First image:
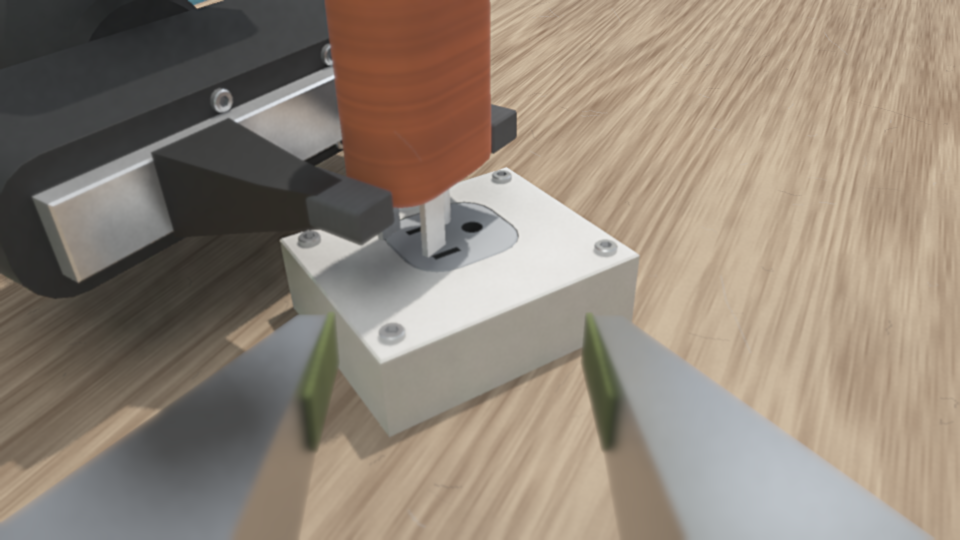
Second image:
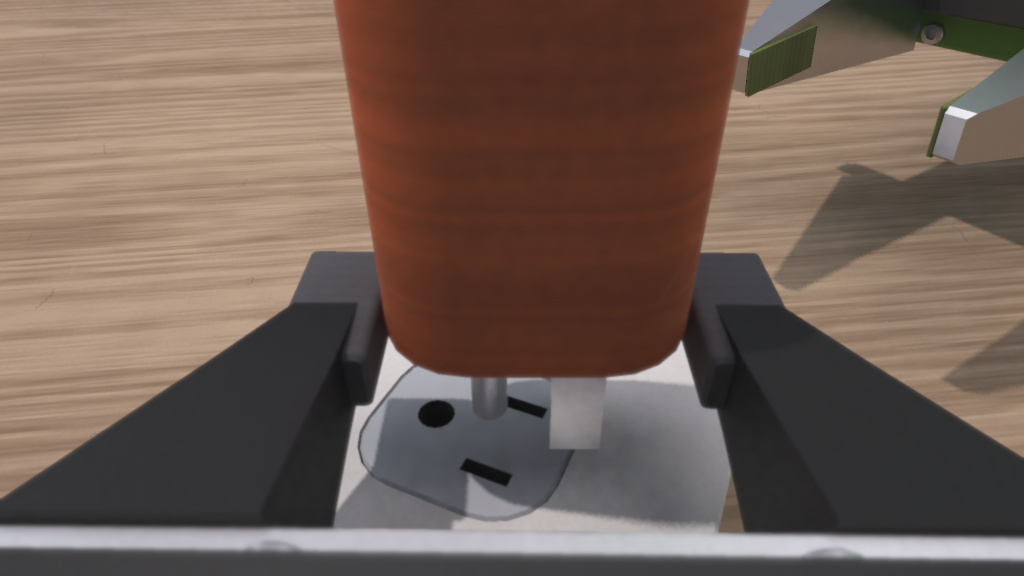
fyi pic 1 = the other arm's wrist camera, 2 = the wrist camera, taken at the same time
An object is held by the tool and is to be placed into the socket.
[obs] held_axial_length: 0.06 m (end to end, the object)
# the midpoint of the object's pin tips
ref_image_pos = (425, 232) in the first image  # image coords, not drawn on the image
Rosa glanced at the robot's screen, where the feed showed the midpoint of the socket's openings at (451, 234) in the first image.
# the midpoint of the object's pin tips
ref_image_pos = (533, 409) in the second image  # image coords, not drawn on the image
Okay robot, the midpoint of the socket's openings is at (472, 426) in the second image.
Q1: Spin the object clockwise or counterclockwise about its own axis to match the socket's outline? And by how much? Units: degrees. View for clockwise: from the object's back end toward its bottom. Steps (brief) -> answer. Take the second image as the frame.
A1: Across its bottom, its midline runs from (473, 409) to (593, 409)
Matched to the socket, that would run from (479, 392) to (590, 427)
So it's rolled about 23° counterclockwise
Final answer: 23° clockwise

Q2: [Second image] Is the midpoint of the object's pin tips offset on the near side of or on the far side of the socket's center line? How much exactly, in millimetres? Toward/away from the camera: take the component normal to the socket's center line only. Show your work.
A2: The second image: bottom at (533, 409), socket at (472, 426)
The first image: bottom at (425, 232), socket at (451, 234)
Let g be the gap along the axis, d the offset away from the second image's camera, and s the offset to the right in the second image
s ≈ 8.4 mm
In the second image it looks 1.7 mm out along the axis: 0.66 g + 0.75 d - 0.05 s = 1.7
In the first image it looks 0.7 mm out along the axis: 0.85 g - 0.3 d - 0.43 s = 0.7
Solving: g = 4.6 mm, d = -1.2 mm
Final answer: 1.2 mm to the near side

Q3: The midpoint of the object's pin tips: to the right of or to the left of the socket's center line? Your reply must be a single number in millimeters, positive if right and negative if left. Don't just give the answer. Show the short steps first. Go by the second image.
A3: Bottom at (533, 409), socket at (472, 426)
Gap along the axis ≈ 4.6 mm
Pushed straight in, it lands at (532, 431)
Its miss has a component of 59.7 px right
Scale that way ≈ 7.07 px/mm
Offset = 59.7 / 7.07 = 8.4 mm
Final answer: 8.4

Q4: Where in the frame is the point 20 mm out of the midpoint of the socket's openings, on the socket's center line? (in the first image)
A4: (447, 158)

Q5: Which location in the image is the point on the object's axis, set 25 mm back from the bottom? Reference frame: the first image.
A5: (419, 131)

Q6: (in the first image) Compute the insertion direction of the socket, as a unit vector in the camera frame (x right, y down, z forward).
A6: [0.02, 0.82, 0.57]

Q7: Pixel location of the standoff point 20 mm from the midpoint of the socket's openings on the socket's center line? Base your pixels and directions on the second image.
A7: (466, 318)

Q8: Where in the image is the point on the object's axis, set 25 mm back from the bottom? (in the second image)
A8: (535, 258)

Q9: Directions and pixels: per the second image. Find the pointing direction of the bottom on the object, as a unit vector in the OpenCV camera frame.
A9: [0.02, 0.80, 0.60]

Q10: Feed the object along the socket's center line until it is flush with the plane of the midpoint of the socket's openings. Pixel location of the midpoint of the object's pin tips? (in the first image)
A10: (426, 249)

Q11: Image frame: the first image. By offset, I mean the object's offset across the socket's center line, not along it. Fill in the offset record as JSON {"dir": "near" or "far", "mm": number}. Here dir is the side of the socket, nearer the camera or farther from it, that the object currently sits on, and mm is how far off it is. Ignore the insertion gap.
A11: {"dir": "near", "mm": 6.1}

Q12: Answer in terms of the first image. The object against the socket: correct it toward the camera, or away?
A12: away

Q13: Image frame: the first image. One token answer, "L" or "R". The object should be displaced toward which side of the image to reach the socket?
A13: R

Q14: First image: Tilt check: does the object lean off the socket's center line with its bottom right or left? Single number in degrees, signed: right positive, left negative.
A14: 0

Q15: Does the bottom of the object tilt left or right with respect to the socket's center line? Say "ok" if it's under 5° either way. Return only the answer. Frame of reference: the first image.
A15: ok
